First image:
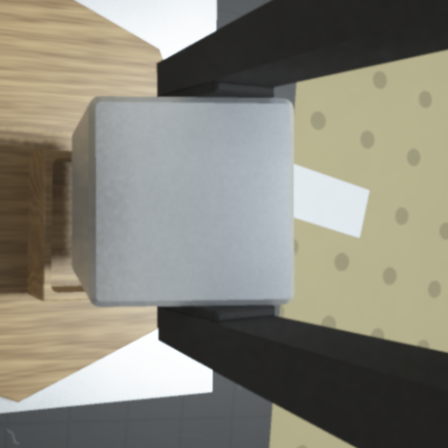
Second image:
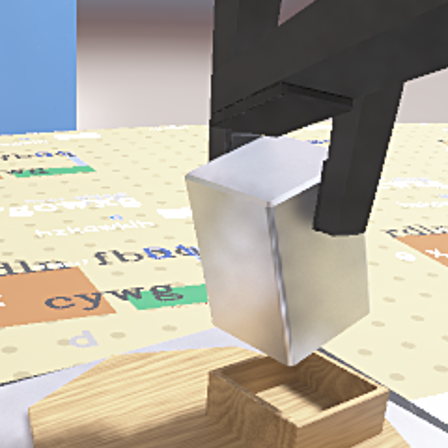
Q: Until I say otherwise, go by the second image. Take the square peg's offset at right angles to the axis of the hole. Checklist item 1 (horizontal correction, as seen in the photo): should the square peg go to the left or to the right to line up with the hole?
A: Right
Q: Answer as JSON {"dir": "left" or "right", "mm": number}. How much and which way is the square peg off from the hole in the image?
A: {"dir": "left", "mm": 5}
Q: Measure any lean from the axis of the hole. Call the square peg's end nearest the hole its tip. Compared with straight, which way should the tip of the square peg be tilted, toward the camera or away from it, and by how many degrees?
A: Toward the camera, 12°
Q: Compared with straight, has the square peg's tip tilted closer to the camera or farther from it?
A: Farther from the camera.
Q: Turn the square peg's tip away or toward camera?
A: toward
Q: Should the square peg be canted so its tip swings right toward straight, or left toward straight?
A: Left
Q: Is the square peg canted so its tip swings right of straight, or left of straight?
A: Right
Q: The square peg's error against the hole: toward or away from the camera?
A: Away
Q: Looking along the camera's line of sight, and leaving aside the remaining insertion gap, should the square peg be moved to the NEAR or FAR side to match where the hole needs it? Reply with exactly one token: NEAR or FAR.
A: NEAR
